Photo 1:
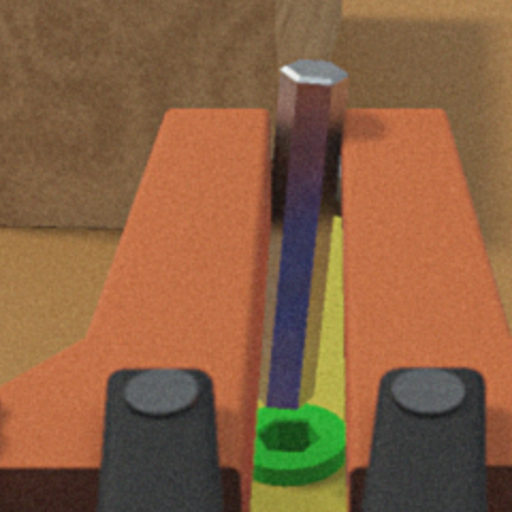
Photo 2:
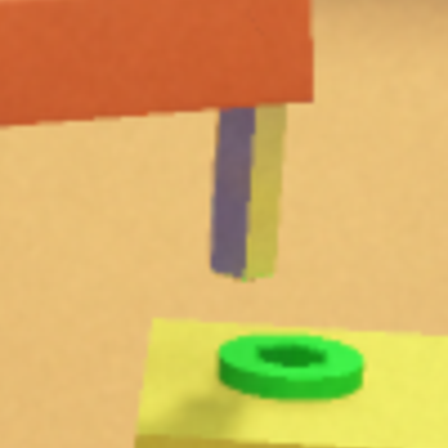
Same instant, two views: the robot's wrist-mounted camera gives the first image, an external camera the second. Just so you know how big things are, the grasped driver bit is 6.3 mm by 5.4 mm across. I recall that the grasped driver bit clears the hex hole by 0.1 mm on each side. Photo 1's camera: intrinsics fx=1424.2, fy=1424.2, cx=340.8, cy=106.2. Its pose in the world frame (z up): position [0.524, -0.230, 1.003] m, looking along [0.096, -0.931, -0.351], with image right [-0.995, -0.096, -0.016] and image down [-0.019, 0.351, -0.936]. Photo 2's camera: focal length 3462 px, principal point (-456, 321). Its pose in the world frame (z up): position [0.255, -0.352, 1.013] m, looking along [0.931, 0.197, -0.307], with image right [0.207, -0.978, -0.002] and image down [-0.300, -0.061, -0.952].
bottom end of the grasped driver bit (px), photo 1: (282, 396)
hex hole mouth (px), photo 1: (289, 434)
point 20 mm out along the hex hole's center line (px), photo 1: (283, 261)
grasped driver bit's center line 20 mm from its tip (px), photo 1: (300, 214)
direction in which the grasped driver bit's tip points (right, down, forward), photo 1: [-0.10, 0.93, 0.36]
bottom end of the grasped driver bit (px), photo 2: (241, 268)
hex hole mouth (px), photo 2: (291, 355)
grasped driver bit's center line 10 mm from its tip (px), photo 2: (248, 159)
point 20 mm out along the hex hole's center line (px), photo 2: (306, 128)
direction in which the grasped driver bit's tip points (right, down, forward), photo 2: [0.02, 0.91, 0.41]
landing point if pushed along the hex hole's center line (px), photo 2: (236, 352)
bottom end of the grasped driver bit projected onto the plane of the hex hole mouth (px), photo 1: (284, 460)
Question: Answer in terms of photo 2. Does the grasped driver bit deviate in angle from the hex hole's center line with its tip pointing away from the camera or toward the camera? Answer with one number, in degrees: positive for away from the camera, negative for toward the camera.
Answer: 6.7
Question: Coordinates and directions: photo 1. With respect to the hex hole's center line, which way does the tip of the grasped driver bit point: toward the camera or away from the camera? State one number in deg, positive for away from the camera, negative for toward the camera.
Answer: 0.8
